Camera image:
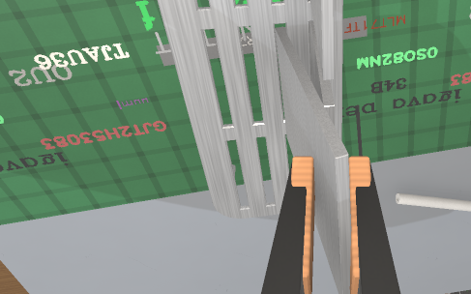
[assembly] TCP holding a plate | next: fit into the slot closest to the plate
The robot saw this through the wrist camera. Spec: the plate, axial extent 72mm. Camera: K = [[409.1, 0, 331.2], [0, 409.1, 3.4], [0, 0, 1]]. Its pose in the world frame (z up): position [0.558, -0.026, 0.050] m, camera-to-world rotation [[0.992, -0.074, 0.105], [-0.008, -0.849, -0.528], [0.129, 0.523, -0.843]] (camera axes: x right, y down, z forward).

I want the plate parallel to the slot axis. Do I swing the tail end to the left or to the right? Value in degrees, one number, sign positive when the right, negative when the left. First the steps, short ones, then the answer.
Leading end at (285, 84)
50 mm back along its center line: (320, 174)
If it were straight, that would be at (290, 200)
The difference has a component of 30.7 px to the right
At about 3.41 px/mm, that's 30.7 / 3.41 = 9.0 mm
Its tail end leans asin(9.0 / 50) = 10° that way, so its leading end points to the left
Final answer: -10
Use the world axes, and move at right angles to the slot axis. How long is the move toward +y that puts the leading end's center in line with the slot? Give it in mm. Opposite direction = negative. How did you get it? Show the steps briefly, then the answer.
Move to the right ≈ 0.1 mm, along [1.00, -0.03, 0.00]
Move away from the viewer ≈ 0.0 mm, along [-0.03, -1.00, 0.00]
y: 0.1 × -0.03 + 0.0 × -1.0 = 0.0 mm
Final answer: 0.0
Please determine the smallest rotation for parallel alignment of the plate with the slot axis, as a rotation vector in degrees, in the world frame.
[10, -11, 0]
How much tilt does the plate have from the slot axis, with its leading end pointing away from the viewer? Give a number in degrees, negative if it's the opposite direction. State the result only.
10
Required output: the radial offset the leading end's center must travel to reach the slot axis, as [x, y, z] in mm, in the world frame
[0.1, 0.0, 0.0]
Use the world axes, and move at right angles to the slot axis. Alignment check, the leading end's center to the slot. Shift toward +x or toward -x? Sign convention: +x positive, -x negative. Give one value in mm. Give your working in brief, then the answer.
Move to the right ≈ 0.1 mm, along [1.00, -0.03, 0.00]
Move away from the viewer ≈ 0.0 mm, along [-0.03, -1.00, 0.00]
x: 0.1 × 1.0 + 0.0 × -0.03 = 0.1 mm
Final answer: 0.1
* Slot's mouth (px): (284, 76)
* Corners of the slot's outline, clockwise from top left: (274, 24), (285, 24), (293, 120), (284, 121)
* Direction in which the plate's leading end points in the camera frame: [-0.31, -0.35, 0.89]
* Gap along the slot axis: 4.7 mm
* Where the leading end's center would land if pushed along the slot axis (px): (284, 76)
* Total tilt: 15°
